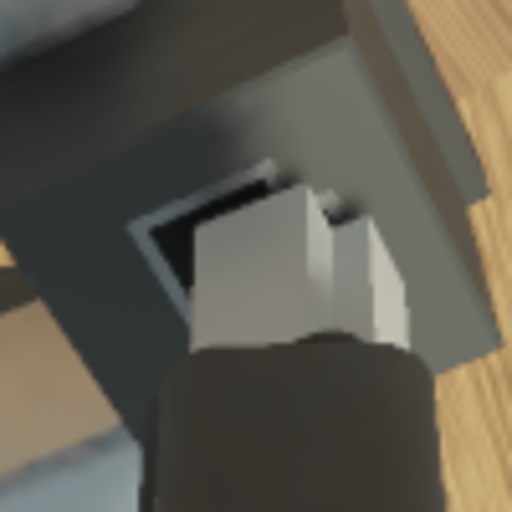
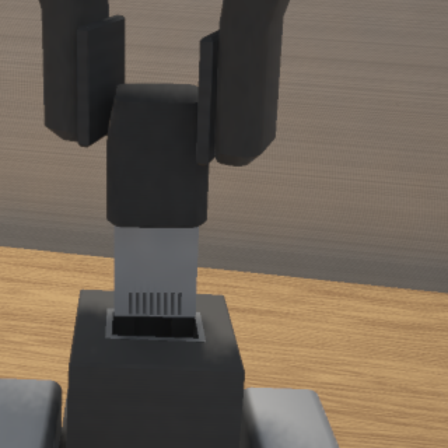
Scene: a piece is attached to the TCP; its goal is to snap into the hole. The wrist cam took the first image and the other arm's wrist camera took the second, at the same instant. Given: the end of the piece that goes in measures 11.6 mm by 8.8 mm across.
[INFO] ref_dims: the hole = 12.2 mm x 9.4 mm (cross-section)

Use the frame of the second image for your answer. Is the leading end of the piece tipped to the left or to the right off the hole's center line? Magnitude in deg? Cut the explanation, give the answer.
2° right
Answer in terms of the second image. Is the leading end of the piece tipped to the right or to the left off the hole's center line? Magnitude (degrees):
2° right
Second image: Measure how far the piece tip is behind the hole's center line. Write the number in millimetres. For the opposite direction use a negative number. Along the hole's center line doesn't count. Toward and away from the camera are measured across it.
+2.6
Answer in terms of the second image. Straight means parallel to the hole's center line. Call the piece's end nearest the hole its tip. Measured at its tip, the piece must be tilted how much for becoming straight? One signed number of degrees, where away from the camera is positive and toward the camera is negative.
-5°
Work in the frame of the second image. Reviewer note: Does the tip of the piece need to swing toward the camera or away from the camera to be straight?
The tip needs to swing 5° toward the camera.
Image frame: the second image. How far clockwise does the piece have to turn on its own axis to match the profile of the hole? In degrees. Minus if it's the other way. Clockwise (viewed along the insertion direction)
0
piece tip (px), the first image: (295, 283)
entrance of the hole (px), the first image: (251, 284)
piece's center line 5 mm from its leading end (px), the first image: (295, 336)
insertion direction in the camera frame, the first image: [-0.07, -0.70, 0.71]
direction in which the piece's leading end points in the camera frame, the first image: [0.01, -0.70, 0.72]
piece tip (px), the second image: (154, 305)
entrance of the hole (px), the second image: (154, 324)
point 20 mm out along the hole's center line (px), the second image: (161, 191)
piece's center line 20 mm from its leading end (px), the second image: (156, 177)
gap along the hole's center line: 1.8 mm
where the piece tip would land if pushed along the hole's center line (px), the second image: (153, 316)
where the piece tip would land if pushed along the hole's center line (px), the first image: (292, 265)
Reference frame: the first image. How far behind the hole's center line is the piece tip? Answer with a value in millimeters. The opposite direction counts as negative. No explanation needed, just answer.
-0.9
